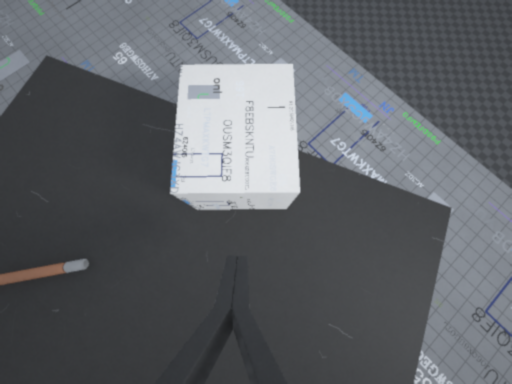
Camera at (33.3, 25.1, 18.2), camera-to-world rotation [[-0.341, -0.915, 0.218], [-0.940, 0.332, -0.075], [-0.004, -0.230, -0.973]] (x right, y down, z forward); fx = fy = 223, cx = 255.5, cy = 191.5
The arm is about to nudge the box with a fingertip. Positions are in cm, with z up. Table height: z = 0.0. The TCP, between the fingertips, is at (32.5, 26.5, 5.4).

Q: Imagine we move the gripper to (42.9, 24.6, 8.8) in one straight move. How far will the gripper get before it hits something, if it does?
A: All the way
